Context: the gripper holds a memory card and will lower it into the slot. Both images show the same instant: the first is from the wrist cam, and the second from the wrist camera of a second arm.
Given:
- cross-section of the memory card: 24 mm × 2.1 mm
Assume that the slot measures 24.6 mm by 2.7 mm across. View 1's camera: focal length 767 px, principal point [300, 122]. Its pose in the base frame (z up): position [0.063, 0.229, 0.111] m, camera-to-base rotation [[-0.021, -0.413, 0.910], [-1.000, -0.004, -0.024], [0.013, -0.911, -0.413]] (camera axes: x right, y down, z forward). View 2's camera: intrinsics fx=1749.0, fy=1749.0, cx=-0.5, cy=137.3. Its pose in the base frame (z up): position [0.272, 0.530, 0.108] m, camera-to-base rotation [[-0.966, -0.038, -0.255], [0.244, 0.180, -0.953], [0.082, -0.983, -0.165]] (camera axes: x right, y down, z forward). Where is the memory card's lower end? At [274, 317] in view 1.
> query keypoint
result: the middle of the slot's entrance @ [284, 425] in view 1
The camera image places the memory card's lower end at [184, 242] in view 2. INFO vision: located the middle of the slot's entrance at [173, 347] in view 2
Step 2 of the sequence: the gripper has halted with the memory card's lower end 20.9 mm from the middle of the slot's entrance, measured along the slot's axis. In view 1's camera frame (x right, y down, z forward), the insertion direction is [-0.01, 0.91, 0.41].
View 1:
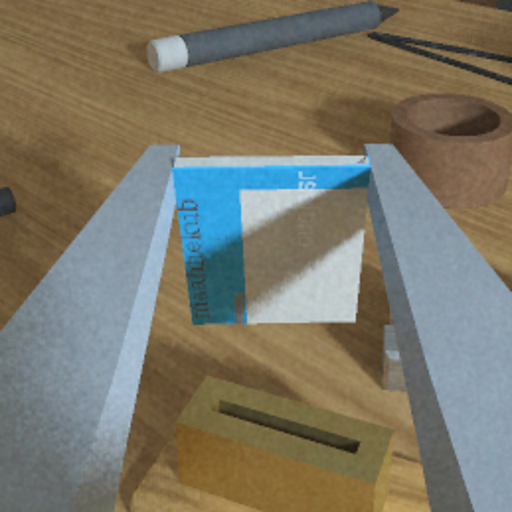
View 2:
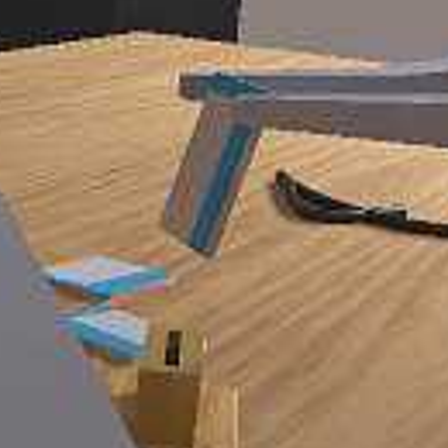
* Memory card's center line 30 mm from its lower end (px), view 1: [272, 172]
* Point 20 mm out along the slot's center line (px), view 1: [284, 325]
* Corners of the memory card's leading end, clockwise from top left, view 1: [193, 313], [354, 310], [355, 322], [192, 325]
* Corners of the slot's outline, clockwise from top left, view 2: [168, 330], [182, 331], [178, 367], [163, 365]
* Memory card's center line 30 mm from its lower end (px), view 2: [241, 92]
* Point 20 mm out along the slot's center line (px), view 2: [183, 245]
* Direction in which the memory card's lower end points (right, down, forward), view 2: [-0.34, 0.93, 0.10]
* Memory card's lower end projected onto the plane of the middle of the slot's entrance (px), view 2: [173, 350]
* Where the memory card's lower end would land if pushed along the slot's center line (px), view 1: [274, 422]

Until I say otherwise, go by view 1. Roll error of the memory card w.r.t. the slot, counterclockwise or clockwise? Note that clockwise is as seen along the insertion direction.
Counterclockwise

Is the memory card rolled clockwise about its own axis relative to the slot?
No

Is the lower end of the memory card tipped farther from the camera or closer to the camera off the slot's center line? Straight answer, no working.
Farther

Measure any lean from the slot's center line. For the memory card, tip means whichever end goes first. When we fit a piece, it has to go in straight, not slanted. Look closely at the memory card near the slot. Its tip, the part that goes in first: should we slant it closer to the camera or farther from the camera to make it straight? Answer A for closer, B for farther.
A

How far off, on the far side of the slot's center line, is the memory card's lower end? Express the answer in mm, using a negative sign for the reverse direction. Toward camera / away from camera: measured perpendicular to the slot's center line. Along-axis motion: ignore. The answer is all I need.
1

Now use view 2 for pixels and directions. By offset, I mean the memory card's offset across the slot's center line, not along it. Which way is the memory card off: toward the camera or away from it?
Toward the camera, 2 mm.

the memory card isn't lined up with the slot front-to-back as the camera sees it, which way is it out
forward, toward the camera
